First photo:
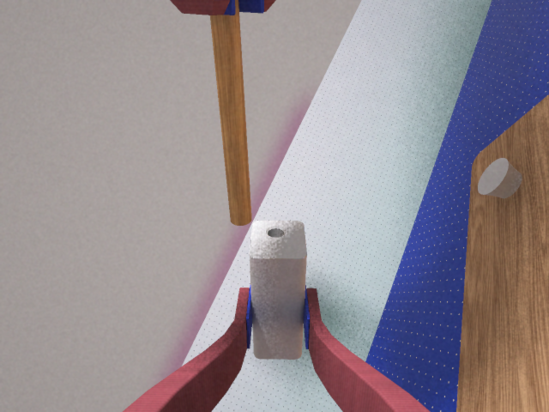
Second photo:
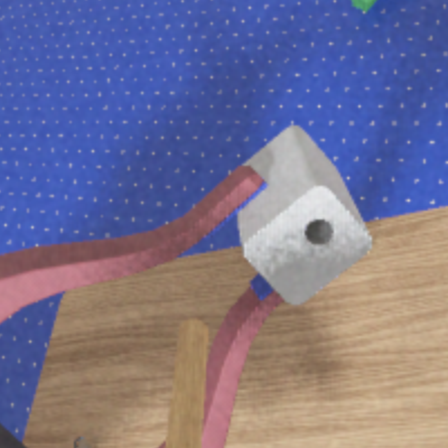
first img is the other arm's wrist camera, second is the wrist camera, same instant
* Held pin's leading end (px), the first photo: [241, 219]
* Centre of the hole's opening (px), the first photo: [275, 231]
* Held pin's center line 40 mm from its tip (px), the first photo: [226, 38]
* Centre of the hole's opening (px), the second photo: [319, 233]
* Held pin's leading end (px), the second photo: [193, 332]
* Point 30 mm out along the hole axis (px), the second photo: [344, 300]
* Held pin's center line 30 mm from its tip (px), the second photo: [184, 431]
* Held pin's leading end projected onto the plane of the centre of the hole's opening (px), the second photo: [192, 284]
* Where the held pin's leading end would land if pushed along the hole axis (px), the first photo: [244, 284]
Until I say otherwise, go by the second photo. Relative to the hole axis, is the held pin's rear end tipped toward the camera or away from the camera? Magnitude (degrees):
Away, 1°
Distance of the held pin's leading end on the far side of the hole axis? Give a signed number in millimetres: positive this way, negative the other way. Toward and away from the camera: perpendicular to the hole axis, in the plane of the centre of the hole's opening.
5.5
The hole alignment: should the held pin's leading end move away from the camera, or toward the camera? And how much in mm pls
Toward, 5.5 mm
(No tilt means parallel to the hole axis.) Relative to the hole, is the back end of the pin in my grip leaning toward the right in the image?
No
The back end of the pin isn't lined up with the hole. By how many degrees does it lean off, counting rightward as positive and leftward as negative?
-3°
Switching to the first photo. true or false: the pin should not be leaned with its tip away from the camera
true
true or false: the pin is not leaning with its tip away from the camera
false
